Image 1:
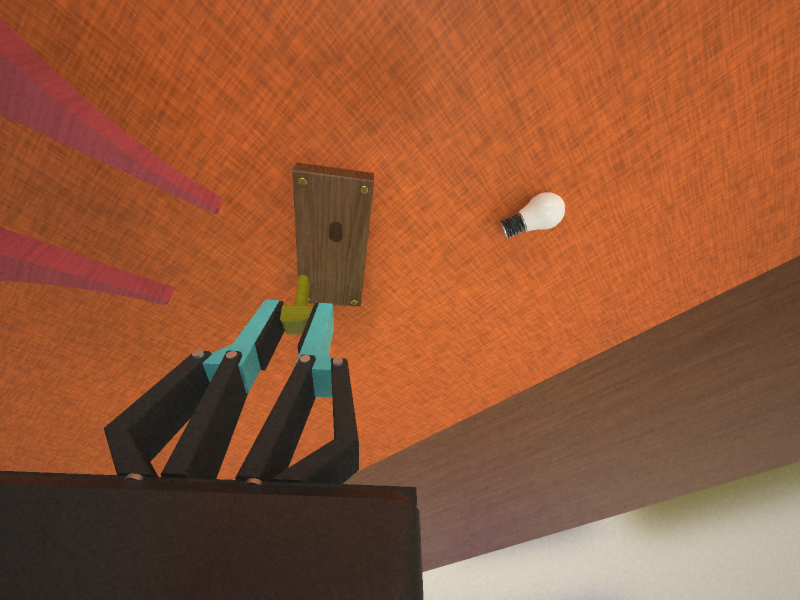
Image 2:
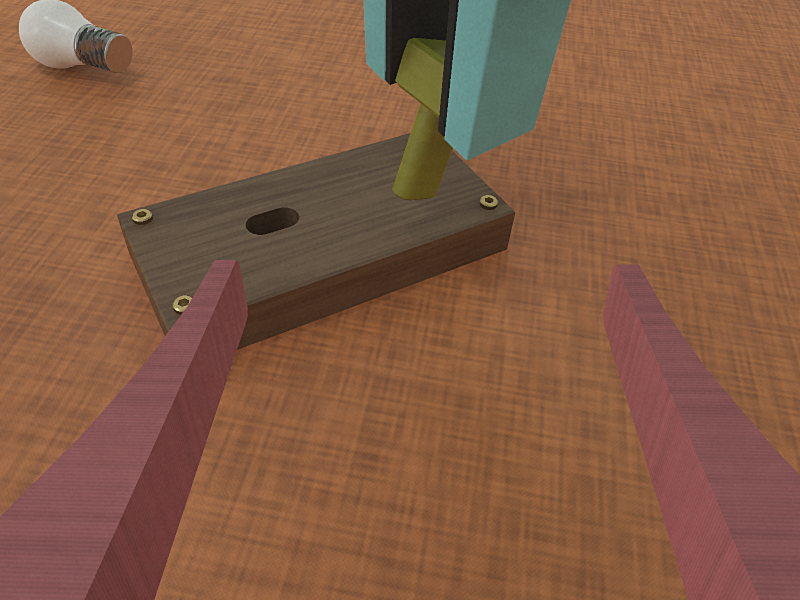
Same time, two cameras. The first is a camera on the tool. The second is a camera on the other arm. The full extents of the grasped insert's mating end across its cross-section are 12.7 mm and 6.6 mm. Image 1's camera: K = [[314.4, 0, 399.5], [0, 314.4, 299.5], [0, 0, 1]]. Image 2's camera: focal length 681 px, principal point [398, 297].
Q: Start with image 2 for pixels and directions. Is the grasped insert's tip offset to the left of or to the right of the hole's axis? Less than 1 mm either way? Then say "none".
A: right
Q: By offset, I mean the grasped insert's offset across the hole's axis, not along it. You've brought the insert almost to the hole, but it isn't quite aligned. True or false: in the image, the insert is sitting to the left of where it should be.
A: False
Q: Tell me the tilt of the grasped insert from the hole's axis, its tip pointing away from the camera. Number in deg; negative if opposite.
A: -9
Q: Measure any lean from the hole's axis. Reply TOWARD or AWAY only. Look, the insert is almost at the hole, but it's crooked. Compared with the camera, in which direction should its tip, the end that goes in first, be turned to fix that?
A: AWAY
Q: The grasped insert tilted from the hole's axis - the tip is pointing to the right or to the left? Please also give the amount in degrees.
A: left, 14 deg
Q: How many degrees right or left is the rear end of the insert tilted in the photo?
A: 14° right.
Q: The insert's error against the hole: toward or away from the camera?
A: Toward
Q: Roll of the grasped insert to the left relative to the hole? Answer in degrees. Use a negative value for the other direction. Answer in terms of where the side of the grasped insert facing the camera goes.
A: -5
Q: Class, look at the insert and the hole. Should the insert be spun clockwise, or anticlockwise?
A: clockwise
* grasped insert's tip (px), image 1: [304, 280]
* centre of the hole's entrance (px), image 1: [335, 232]
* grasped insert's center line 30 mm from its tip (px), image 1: [299, 319]
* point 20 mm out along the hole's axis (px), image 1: [333, 248]
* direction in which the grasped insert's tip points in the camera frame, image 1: [-0.07, -0.83, 0.55]
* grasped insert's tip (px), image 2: [413, 194]
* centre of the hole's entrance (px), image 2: [272, 220]
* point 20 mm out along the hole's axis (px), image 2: [266, 157]
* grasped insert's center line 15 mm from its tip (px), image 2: [432, 140]
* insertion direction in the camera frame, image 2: [-0.05, 0.69, 0.73]
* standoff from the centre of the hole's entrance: 11 mm
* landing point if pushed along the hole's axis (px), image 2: [410, 228]
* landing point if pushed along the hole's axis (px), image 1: [306, 270]
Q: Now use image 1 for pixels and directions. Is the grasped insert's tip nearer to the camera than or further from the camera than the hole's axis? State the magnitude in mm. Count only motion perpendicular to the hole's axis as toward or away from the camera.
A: further, 34 mm
